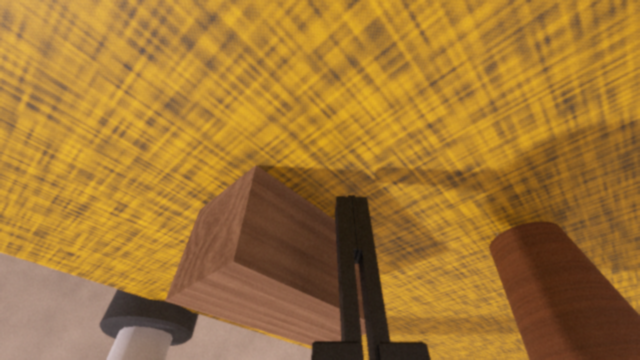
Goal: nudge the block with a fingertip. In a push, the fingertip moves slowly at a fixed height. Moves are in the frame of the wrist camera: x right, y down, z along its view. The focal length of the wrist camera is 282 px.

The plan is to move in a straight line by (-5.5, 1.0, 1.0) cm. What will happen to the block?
It slides, and turns counterclockwise by about 20° (seen from above).

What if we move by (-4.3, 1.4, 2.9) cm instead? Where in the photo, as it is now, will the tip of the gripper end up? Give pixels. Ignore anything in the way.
(275, 221)

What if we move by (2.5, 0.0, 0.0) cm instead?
(398, 202)

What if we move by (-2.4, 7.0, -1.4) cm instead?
(301, 356)

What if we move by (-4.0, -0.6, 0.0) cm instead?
(271, 191)

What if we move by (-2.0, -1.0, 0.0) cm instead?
(310, 182)
